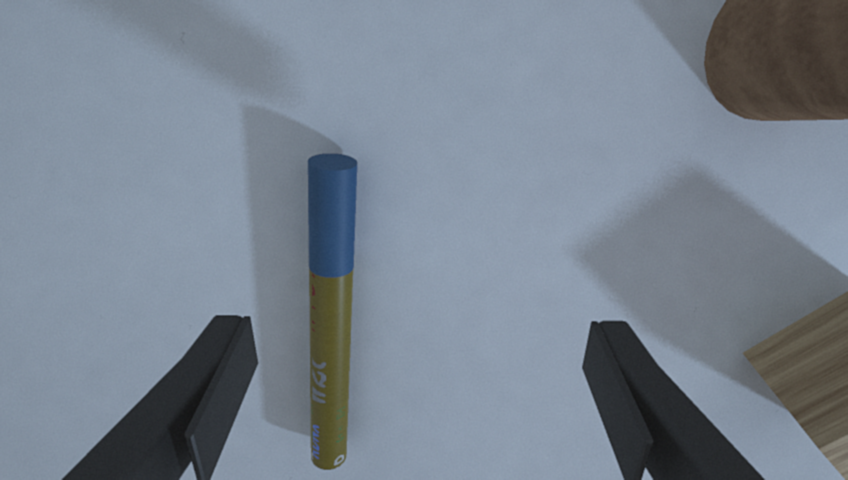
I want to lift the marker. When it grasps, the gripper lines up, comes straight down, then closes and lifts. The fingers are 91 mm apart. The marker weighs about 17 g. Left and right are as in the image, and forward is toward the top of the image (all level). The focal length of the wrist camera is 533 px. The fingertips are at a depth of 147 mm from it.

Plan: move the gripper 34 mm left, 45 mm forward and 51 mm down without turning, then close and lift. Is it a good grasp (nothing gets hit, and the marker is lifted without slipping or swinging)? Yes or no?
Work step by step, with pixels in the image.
Open fingertips: [171, 126] and [456, 131]
Their height above the table: 8 mm
Way in: clear.
Between the pads: nothing. They close 2 mm to the side of it.
Answer: No

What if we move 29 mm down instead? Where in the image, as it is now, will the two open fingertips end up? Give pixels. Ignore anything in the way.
[280, 282] and [562, 286]

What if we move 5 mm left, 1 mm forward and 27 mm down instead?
[263, 285] and [549, 289]

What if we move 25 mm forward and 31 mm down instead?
[271, 208] and [571, 213]
